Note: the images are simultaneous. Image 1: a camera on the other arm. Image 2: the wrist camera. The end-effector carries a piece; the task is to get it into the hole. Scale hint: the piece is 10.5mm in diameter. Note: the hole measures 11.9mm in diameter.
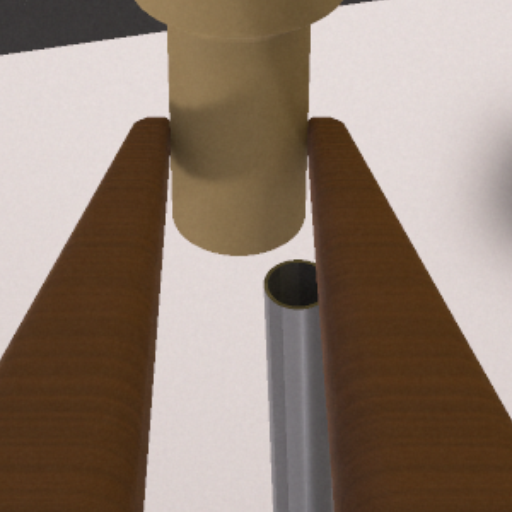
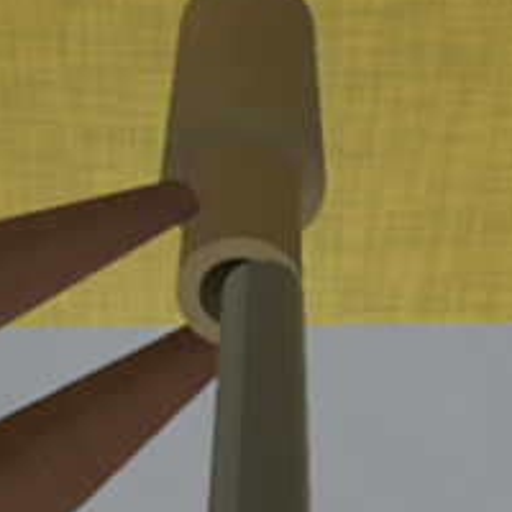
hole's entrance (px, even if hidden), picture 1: (238, 209)
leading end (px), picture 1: (297, 283)
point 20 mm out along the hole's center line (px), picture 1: (238, 324)
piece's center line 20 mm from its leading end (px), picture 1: (300, 382)
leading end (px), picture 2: (263, 296)
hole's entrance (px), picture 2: (239, 293)
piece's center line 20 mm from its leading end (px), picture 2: (261, 379)
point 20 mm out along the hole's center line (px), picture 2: (237, 372)
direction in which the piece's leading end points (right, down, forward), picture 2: [0.00, -0.50, 0.87]
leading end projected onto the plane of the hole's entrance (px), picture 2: (263, 219)
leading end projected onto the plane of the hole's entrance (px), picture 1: (300, 171)
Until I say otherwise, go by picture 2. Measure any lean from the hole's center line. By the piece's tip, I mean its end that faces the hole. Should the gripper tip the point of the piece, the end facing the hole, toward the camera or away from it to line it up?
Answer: Toward the camera
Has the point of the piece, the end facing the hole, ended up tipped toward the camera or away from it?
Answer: Away from it
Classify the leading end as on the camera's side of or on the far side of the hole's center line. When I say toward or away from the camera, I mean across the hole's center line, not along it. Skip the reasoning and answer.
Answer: camera's side
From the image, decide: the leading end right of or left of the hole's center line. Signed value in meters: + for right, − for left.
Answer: 0.0032
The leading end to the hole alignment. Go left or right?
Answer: left
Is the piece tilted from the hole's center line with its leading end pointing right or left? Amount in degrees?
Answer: 1° right
